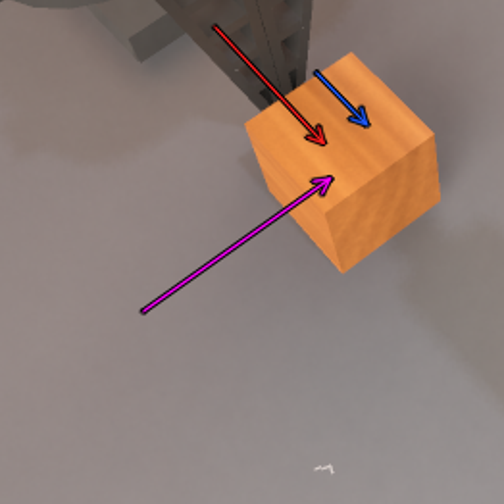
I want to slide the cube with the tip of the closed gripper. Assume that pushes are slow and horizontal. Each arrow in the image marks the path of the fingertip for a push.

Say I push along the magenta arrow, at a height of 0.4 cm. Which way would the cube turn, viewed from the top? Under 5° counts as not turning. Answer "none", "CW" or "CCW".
CW
